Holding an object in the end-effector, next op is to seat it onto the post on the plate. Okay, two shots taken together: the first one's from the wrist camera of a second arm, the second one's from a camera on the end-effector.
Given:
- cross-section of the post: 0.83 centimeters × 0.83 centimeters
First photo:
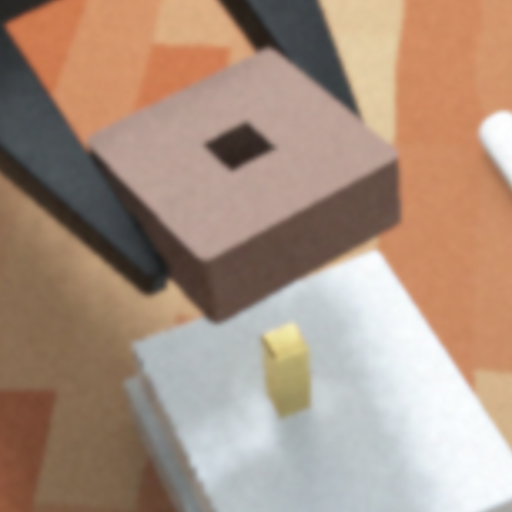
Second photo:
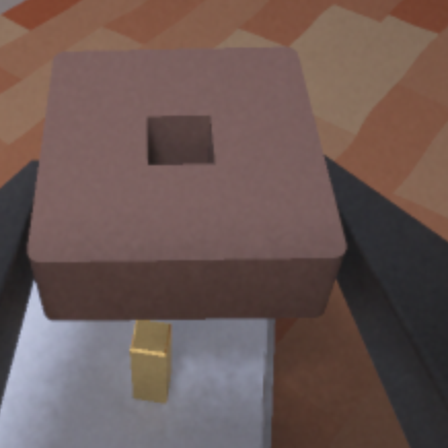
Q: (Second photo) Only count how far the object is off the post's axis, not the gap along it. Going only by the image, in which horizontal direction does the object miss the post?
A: Rightward
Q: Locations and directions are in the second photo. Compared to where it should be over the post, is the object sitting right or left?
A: right
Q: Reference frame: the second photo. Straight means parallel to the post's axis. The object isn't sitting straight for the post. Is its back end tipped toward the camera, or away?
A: Toward
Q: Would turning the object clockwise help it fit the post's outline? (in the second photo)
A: Yes.
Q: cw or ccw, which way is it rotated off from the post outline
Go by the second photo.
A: ccw
